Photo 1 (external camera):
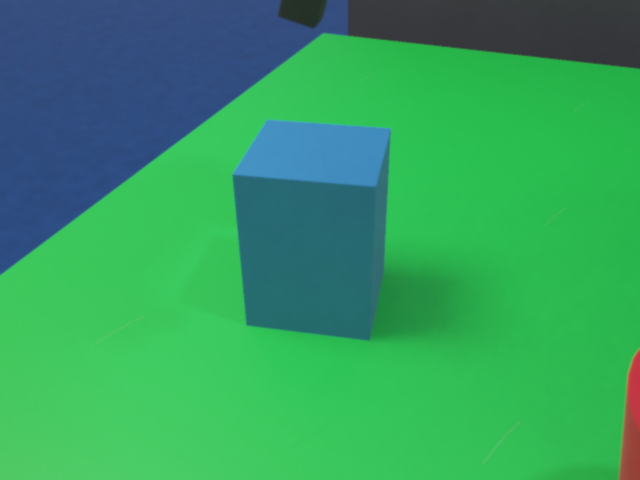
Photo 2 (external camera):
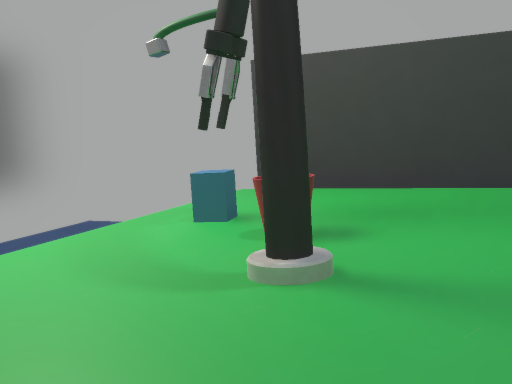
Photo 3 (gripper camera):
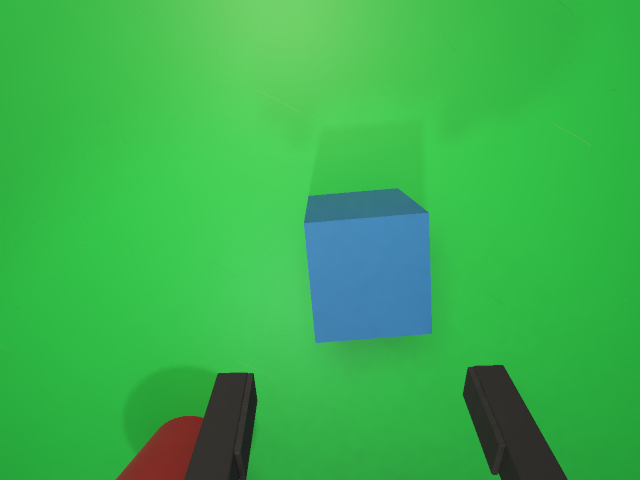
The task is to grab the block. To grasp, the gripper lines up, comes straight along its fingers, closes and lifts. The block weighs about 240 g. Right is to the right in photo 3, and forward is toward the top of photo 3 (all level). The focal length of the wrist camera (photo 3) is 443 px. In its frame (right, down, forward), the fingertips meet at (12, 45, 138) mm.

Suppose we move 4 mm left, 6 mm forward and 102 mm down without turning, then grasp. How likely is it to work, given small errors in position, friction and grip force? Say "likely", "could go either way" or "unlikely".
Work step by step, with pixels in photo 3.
Open fingertips: (274, 266) and (396, 263)
Their height above the table: 50 mm
Way in: a finger hits the block at (412, 311).
Answer: unlikely

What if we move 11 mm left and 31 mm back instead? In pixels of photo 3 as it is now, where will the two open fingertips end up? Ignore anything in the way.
(224, 470) and (422, 465)

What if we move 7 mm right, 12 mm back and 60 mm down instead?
(290, 334) and (435, 330)

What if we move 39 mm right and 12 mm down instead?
(375, 365) and (567, 360)

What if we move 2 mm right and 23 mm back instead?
(265, 449) and (466, 444)
